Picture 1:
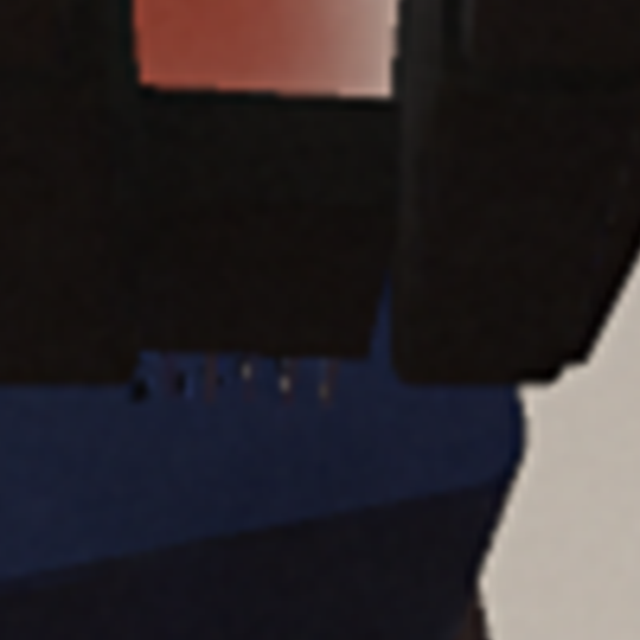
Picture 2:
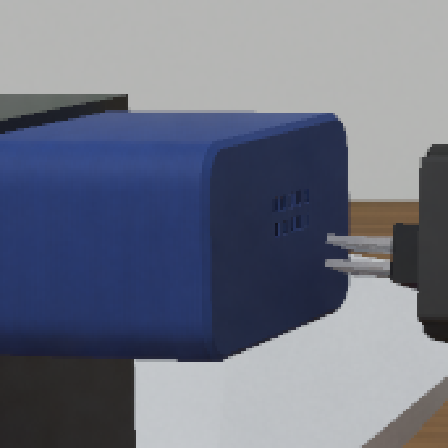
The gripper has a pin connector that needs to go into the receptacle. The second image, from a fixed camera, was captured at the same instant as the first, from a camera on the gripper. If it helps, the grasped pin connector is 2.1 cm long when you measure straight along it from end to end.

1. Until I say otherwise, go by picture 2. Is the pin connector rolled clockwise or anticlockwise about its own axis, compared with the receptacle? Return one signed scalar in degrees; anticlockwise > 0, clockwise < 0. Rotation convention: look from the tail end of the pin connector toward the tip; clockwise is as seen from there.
-12

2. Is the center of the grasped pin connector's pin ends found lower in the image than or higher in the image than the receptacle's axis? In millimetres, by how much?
lower, 4 mm

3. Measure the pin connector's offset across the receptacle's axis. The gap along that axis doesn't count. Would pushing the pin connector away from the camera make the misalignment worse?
Yes

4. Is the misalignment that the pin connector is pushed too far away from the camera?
Yes
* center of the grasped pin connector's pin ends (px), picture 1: (248, 378)
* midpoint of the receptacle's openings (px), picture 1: (209, 357)
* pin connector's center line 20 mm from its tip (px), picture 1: (270, 154)
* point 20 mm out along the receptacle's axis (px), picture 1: (208, 132)
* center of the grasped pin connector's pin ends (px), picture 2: (340, 255)
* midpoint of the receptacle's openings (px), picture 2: (292, 212)
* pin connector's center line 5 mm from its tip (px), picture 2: (386, 257)
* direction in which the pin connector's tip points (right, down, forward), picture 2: [-0.95, -0.01, 0.31]
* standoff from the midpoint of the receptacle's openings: 5 mm
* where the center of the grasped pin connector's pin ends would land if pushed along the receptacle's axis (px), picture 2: (297, 254)
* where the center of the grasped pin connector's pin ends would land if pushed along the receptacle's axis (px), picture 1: (246, 420)

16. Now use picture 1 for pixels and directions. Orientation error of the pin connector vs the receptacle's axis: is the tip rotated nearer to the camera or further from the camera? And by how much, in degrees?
further, 1 degree

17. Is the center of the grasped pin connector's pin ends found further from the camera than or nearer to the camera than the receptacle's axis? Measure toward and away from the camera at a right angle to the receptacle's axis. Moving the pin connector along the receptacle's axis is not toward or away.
nearer
